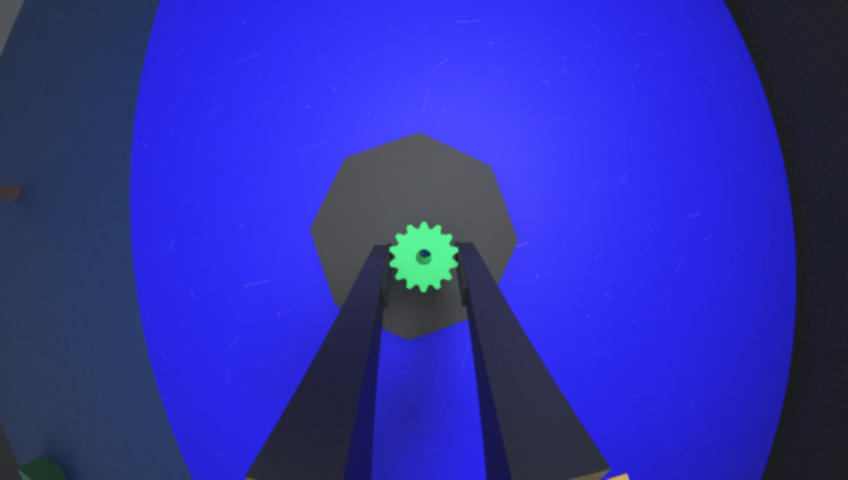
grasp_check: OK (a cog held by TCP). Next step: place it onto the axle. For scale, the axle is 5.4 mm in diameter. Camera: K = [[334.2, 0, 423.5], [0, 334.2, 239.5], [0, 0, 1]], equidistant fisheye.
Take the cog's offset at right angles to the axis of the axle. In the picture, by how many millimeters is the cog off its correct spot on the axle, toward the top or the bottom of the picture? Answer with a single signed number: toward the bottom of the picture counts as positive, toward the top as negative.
+2 mm

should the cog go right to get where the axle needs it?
yes

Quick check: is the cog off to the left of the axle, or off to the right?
It's off to the left.

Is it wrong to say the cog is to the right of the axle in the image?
Yes
